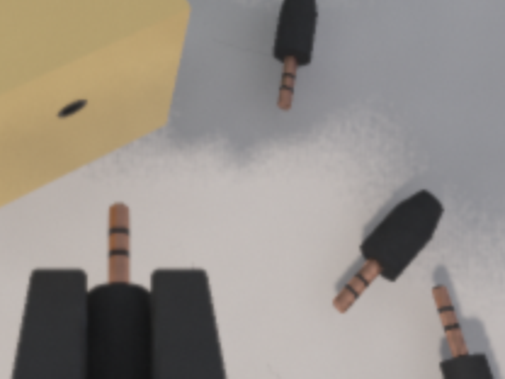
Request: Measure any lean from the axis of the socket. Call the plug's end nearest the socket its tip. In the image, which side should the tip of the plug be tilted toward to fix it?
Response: Left

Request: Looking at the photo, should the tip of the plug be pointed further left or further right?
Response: It should be pointed further left.

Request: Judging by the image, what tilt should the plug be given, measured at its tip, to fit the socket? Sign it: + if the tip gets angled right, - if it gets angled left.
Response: -24.8°

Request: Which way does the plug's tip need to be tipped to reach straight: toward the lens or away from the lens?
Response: Toward the lens, by 14.1°.

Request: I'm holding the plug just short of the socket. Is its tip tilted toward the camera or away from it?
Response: Away from the camera.
